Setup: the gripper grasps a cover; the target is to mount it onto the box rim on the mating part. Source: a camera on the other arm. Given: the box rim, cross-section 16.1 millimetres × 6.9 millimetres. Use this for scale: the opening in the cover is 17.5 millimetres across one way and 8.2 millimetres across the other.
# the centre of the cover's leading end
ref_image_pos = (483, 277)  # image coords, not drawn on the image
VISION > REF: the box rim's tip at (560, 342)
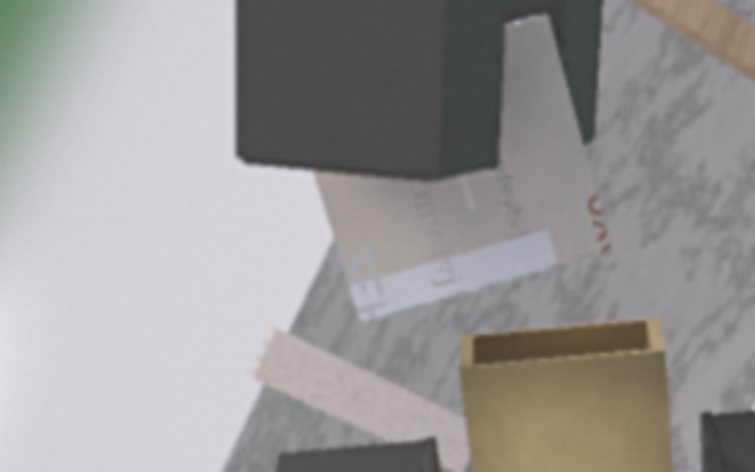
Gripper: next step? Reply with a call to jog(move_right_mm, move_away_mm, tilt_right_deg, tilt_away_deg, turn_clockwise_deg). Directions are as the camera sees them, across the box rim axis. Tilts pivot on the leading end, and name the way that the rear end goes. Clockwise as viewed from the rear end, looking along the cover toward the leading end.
jog(5.6, -2.2, 10, -10, 7)
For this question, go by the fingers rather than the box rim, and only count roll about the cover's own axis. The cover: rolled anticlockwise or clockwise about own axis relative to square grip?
Anticlockwise
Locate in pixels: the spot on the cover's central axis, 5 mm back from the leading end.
(465, 216)
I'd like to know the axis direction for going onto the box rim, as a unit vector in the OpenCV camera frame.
[0.07, 0.90, 0.43]
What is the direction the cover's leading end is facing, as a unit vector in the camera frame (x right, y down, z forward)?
[0.26, 0.93, 0.27]
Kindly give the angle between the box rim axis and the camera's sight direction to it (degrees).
67.2
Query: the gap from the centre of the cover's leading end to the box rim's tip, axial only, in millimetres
5.3
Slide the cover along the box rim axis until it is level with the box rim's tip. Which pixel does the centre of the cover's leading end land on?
(490, 338)
